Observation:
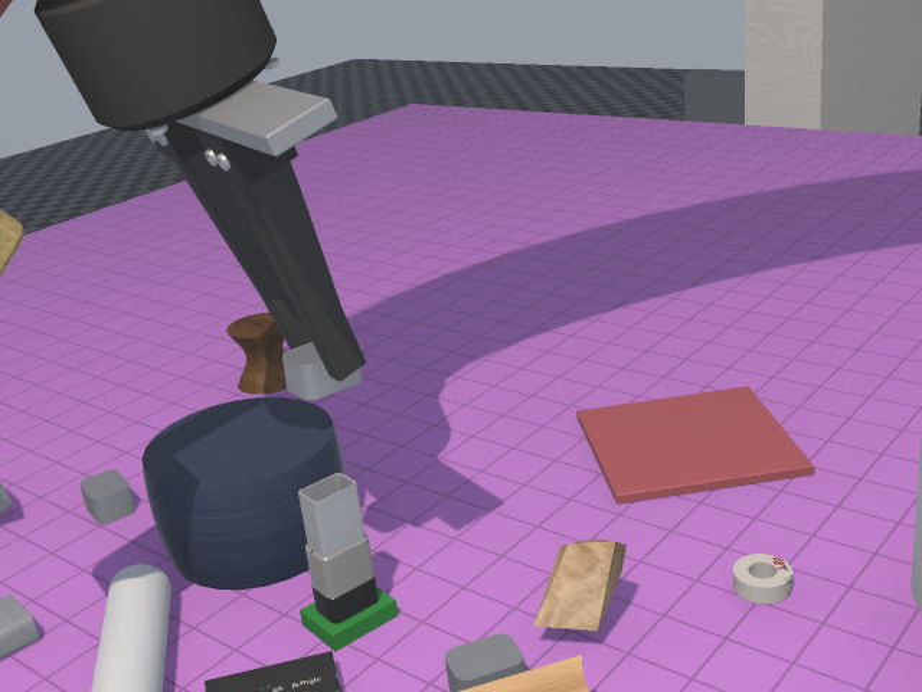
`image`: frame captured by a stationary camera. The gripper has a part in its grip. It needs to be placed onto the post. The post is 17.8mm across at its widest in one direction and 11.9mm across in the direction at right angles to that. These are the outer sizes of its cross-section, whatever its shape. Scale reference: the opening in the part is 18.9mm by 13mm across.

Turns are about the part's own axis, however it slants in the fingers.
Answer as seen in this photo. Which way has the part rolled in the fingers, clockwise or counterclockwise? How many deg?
6° counterclockwise
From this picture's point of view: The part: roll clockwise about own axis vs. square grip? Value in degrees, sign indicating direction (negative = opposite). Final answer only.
-6
